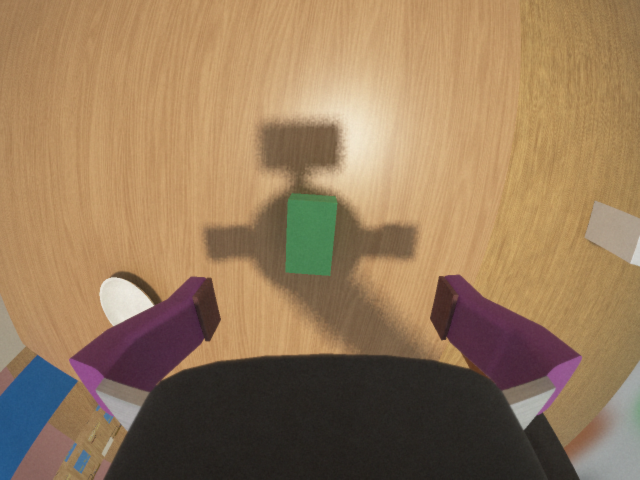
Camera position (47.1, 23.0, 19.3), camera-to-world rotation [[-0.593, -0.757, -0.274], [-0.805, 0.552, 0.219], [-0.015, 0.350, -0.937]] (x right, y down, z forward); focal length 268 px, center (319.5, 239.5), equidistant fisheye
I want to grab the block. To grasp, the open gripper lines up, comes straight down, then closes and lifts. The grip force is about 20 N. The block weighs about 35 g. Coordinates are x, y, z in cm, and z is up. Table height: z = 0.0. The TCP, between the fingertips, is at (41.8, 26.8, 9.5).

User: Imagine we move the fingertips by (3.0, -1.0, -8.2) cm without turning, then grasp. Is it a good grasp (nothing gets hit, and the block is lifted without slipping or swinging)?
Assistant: Yes

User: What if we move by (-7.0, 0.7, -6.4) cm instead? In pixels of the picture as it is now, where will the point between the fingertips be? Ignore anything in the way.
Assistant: (371, 321)

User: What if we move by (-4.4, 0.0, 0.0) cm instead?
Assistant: (375, 357)

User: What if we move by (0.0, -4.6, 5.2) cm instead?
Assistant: (477, 323)

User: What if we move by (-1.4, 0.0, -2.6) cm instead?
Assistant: (340, 292)
